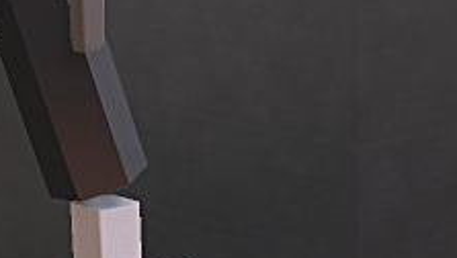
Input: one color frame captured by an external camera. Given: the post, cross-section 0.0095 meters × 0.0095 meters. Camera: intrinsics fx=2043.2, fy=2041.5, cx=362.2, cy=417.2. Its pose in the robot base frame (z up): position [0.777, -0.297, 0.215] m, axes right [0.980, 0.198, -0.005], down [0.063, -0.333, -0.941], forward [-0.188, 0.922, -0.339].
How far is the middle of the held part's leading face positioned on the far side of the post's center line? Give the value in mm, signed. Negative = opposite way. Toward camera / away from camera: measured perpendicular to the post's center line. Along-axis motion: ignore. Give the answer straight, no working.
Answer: 4.7
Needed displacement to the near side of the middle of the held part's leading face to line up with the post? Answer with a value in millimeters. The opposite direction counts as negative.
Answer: 4.7
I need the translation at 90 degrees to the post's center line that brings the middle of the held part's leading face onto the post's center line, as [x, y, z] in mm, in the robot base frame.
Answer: [2.3, -4.2, 0.0]
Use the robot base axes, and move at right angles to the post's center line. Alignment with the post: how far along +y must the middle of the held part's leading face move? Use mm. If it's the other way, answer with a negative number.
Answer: -4.2
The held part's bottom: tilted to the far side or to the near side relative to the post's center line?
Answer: far side
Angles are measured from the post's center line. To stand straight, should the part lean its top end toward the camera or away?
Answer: away
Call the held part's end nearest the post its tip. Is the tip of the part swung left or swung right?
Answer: It's swung right.
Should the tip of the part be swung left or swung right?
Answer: It should be swung left.
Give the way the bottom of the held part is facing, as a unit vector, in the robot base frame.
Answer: [0.23, 0.15, -0.96]
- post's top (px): [104, 202]
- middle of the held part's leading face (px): [99, 182]
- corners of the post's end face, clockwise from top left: [69, 202], [110, 193], [140, 202], [99, 211]
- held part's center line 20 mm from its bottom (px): [65, 83]
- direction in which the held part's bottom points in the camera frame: [0.26, 0.87, 0.42]
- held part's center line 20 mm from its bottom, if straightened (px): [94, 76]
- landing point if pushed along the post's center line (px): [100, 196]
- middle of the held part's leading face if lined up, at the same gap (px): [104, 188]
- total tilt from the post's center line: 16.0 degrees
